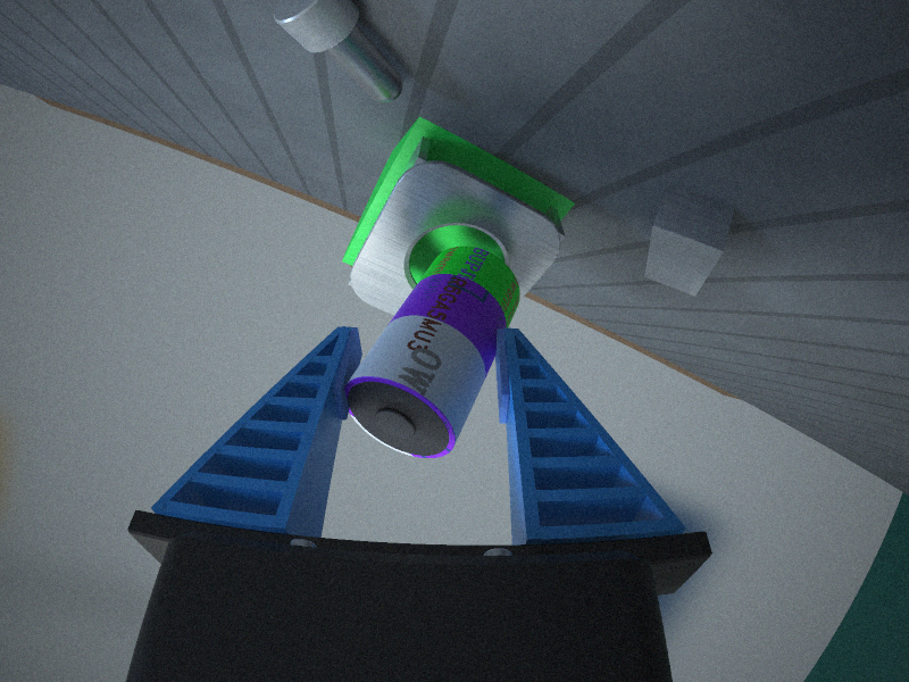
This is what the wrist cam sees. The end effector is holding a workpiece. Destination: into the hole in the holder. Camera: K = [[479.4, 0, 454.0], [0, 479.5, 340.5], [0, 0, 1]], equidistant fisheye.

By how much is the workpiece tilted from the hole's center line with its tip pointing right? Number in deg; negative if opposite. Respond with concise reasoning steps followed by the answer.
Tip at (474, 286)
50 mm back along its center line: (413, 391)
If it were straight, that would be at (476, 400)
The difference has a component of 62.9 px left
At about 3.65 px/mm, that's 62.9 / 3.65 = 17.2 mm
Its tail end leans asin(17.2 / 50) = 20° that way, so its tip points right
Answer: 20
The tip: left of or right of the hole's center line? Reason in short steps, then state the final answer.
Tip at (474, 286), hole at (457, 268)
Gap along the axis ≈ 9.8 mm
Pushed straight in, it lands at (474, 269)
Its miss has a component of 17.2 px right
Scale that way ≈ 2.77 px/mm
Offset = 17.2 / 2.77 = 6.2 mm
Answer: right
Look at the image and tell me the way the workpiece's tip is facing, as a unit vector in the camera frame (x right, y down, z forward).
[0.36, -0.66, 0.66]
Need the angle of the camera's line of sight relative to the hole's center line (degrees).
36
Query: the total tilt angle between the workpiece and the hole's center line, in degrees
20
